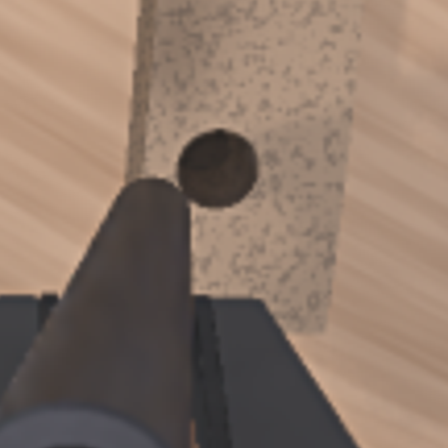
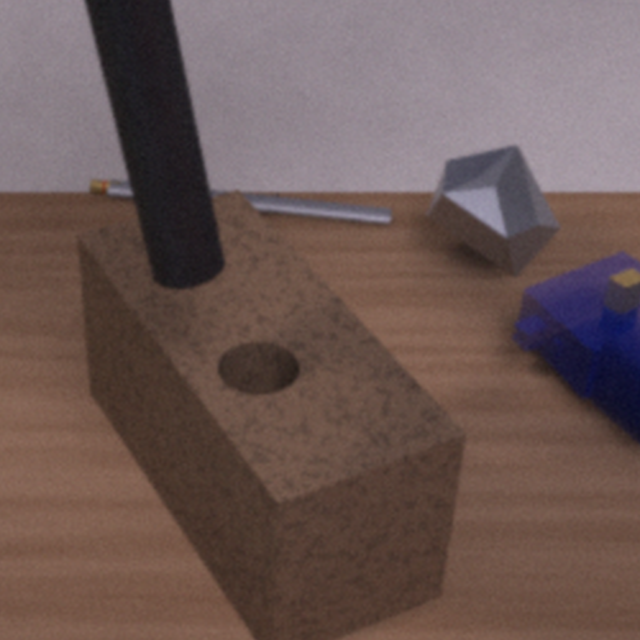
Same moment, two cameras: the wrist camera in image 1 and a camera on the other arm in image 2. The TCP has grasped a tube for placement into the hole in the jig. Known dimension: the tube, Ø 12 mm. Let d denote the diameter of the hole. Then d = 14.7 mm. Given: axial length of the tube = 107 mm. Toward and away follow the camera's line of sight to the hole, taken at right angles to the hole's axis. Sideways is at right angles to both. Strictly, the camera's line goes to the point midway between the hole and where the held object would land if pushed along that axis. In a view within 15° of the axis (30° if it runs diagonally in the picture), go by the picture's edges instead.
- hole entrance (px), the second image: (258, 367)
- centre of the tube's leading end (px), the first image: (150, 216)
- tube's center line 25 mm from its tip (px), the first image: (143, 244)
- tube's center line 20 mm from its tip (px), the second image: (163, 158)
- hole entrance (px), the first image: (218, 169)
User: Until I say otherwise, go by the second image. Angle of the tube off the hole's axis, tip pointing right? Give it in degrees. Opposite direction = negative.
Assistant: 10
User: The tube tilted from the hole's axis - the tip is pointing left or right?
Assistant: right
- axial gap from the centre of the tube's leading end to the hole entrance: 26.7 mm
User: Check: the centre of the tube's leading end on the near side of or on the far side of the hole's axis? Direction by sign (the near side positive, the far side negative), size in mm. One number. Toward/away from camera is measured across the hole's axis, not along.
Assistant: 6.9
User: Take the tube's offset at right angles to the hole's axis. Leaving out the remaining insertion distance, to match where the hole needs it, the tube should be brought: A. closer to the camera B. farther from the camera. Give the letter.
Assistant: B
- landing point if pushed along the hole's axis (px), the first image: (139, 170)
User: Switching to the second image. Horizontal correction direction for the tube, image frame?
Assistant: right
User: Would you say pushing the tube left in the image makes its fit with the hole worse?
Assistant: Yes
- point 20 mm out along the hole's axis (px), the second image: (260, 276)
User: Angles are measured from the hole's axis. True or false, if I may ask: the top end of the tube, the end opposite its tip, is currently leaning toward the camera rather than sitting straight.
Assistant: False
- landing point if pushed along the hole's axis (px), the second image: (190, 393)
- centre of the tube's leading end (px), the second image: (188, 268)
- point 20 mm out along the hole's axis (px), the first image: (235, 202)
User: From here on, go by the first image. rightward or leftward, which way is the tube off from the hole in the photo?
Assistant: leftward
